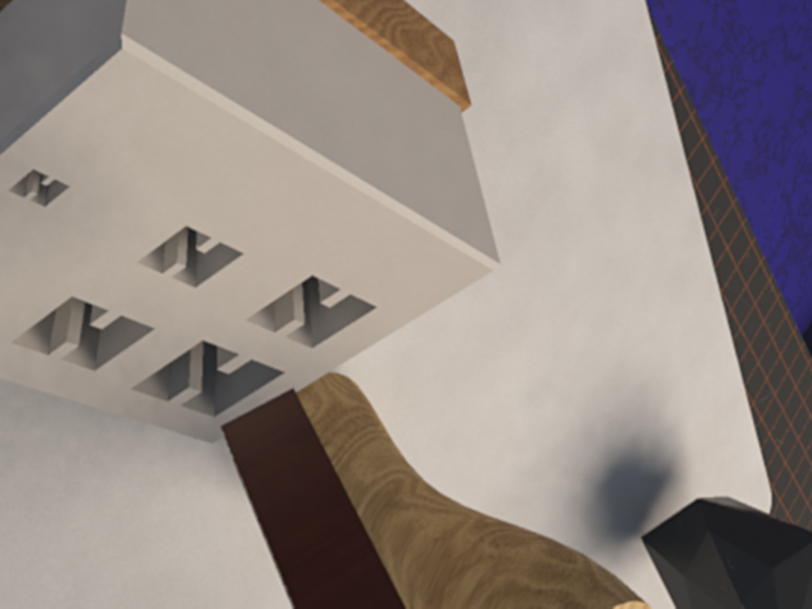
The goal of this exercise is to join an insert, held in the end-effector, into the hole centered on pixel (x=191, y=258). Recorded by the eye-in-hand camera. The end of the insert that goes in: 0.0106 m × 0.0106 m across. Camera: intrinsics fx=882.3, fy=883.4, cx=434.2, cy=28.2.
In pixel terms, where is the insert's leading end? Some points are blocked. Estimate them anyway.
(264, 430)

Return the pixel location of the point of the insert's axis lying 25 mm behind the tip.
(339, 592)

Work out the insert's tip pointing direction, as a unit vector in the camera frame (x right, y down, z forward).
[-0.50, -0.42, 0.76]

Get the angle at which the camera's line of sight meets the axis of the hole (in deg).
54 degrees

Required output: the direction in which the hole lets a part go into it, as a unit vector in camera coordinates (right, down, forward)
[-0.16, -0.64, 0.75]

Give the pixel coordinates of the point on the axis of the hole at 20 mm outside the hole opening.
(185, 372)

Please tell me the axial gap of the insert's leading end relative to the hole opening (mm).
30 mm

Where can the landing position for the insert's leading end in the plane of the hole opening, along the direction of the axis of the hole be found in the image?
(261, 248)

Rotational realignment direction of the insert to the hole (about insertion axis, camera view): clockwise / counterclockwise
counterclockwise

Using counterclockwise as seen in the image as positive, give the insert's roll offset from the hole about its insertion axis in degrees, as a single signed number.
-38

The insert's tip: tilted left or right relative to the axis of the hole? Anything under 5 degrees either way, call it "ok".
left

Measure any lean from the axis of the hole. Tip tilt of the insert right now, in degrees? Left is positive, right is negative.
+19°

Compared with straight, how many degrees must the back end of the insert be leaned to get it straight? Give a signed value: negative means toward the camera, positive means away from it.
+14°
